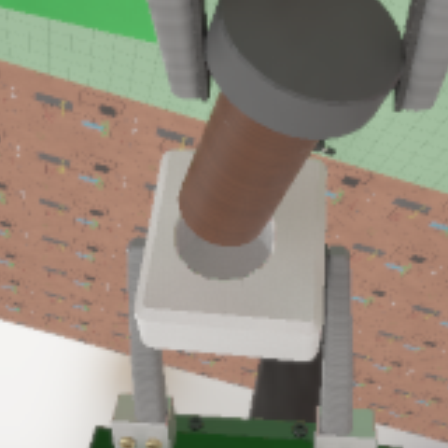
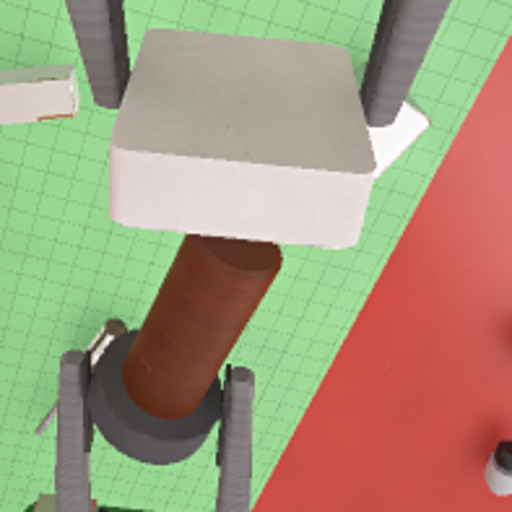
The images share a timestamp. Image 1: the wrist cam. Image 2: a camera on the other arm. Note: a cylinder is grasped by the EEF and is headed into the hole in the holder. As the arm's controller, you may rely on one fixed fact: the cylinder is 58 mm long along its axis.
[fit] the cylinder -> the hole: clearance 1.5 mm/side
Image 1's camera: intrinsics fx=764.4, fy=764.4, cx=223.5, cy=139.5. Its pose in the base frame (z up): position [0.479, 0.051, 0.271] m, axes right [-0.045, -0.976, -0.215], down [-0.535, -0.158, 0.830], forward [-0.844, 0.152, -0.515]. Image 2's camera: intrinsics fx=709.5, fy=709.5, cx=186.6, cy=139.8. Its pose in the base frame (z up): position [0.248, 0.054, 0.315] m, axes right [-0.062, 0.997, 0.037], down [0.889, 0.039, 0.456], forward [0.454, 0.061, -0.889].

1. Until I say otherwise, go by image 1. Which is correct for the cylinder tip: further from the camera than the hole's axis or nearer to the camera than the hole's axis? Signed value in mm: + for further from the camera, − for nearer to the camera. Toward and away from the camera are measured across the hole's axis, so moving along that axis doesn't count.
-2.3
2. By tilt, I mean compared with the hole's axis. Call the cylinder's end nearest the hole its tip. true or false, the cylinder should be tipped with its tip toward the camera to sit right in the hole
true
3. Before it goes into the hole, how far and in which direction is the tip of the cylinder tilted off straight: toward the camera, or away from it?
2° away from the camera
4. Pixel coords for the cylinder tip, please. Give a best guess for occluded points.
(222, 207)
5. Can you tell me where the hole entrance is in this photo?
(224, 233)
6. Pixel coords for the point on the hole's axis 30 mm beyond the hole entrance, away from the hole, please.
(221, 158)
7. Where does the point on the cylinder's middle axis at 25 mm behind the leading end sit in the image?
(255, 142)
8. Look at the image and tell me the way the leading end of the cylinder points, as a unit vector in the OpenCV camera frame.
[-0.26, 0.57, 0.78]
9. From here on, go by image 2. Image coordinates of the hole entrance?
(247, 171)
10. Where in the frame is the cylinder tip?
(239, 238)
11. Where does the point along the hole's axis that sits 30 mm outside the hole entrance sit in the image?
(232, 285)
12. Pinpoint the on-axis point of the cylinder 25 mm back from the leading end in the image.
(196, 318)
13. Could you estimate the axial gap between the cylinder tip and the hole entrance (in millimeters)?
15.0
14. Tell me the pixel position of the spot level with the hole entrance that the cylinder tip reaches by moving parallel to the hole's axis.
(247, 178)
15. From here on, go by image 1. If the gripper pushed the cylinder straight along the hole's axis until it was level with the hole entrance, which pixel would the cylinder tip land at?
(224, 242)
